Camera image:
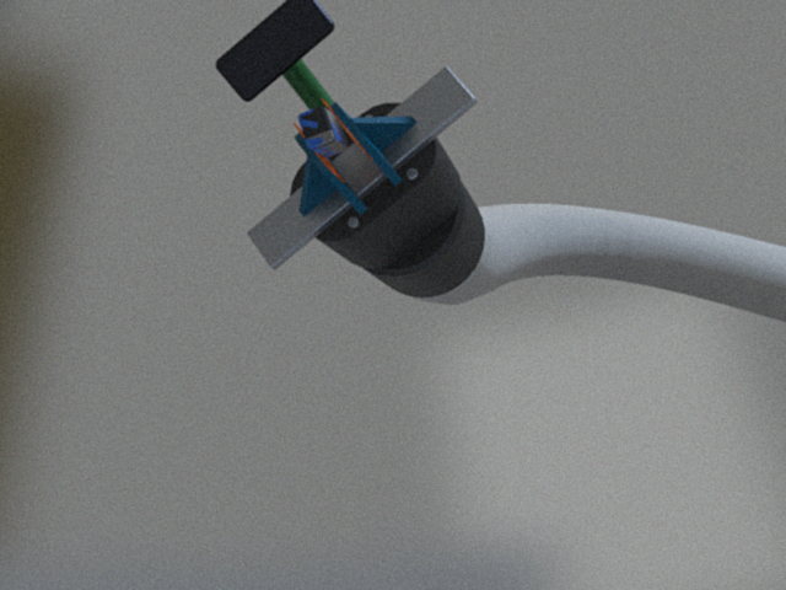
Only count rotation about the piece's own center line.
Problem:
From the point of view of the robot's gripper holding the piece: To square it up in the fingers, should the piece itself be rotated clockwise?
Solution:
yes
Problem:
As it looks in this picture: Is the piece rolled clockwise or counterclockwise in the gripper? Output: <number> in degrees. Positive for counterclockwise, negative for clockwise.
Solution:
-20
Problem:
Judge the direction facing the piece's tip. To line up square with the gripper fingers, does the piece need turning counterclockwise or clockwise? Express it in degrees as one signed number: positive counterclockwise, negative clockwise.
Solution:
20
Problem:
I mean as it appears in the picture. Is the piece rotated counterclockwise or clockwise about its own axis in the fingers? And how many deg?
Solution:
20 degrees clockwise
